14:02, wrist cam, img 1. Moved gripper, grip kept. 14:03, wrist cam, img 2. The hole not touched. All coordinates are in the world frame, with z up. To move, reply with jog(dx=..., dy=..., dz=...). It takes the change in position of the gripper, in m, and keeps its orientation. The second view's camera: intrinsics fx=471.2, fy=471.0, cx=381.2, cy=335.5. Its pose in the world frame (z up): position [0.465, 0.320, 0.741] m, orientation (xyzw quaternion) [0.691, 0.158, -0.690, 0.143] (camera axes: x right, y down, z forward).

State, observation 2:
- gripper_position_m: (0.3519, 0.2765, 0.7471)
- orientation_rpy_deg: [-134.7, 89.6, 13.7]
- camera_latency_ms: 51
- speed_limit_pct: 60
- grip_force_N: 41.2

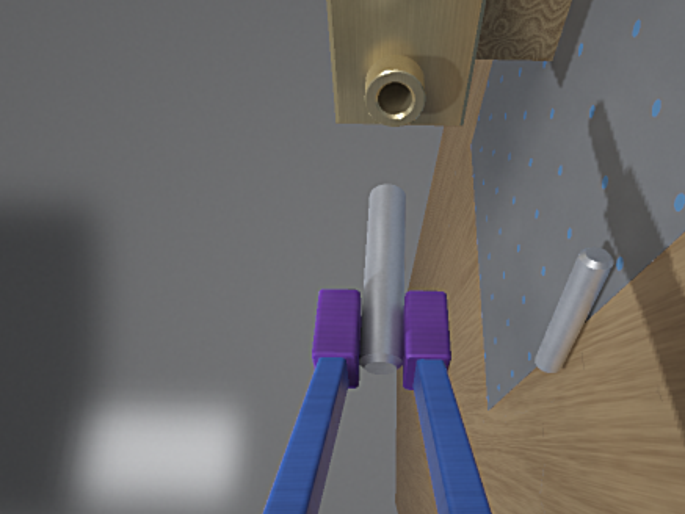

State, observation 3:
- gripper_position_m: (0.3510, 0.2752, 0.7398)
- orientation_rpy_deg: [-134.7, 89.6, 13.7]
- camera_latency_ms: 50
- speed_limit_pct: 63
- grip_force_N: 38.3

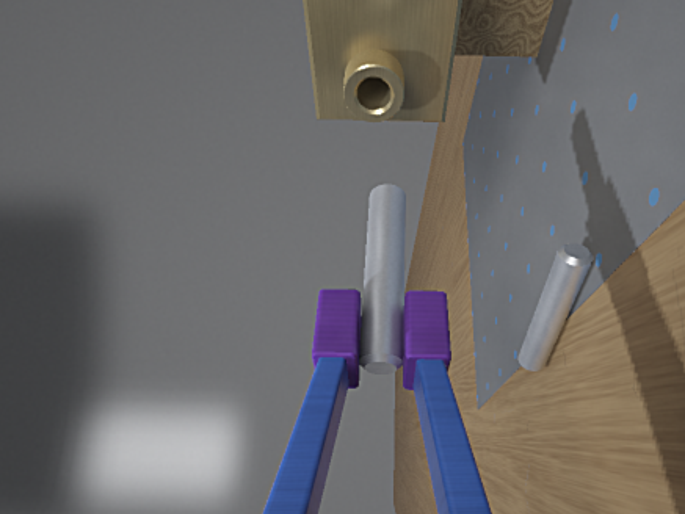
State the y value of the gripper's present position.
0.2752 m
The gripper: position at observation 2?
(0.3519, 0.2765, 0.7471)
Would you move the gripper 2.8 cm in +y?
jog(dx=0.0000, dy=0.0280, dz=0.0000)
